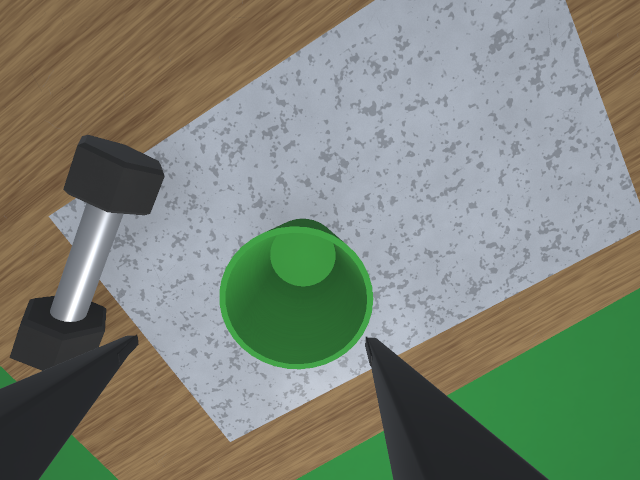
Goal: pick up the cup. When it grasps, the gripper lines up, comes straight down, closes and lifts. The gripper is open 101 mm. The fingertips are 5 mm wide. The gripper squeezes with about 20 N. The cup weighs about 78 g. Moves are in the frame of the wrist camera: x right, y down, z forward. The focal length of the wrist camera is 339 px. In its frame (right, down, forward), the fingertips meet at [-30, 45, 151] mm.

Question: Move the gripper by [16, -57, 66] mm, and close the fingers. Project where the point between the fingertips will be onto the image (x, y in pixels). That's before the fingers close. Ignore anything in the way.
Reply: [297, 220]

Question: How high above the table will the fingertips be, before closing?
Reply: 61 mm

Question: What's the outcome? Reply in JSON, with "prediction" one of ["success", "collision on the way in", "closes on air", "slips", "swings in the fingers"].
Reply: {"prediction": "slips"}

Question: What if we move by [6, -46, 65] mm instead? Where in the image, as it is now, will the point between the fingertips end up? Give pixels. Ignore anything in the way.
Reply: [282, 238]

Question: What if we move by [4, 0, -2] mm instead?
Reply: [259, 341]

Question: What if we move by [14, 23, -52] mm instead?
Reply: [264, 469]

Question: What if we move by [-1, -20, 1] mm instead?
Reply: [250, 296]
